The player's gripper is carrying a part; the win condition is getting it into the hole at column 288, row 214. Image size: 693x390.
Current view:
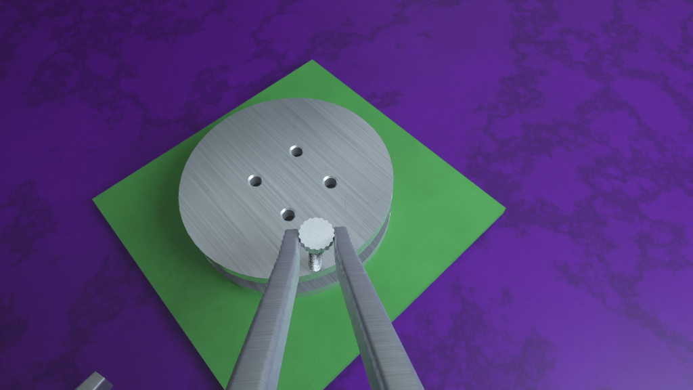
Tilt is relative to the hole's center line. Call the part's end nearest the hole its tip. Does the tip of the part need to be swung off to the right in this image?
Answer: Yes.
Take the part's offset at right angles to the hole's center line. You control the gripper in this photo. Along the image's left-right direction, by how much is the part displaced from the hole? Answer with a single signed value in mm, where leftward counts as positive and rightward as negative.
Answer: -5.2 mm
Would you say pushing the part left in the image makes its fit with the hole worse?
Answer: No
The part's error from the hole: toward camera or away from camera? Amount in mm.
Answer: Toward camera, 30.8 mm.
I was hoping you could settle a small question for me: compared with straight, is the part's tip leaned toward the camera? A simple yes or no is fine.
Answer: No
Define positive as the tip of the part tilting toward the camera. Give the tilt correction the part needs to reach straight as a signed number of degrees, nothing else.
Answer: 2
